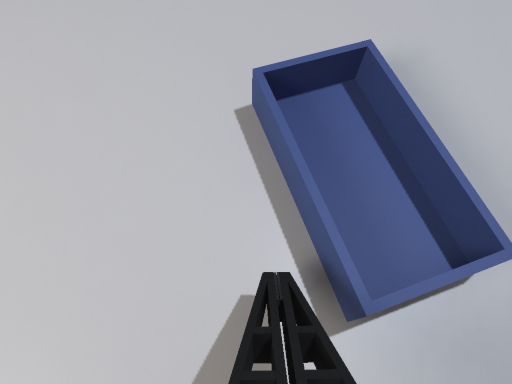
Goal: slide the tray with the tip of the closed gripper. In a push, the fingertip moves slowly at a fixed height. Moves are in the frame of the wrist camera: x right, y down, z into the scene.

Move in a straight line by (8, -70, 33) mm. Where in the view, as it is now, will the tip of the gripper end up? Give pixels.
(288, 115)

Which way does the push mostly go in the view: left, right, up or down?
up

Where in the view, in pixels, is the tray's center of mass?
(357, 169)

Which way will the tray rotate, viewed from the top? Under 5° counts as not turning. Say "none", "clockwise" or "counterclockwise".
clockwise

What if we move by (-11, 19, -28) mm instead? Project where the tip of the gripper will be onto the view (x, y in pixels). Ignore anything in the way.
(243, 375)

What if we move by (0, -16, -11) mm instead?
(277, 243)

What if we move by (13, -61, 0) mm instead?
(309, 119)

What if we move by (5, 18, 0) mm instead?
(290, 331)
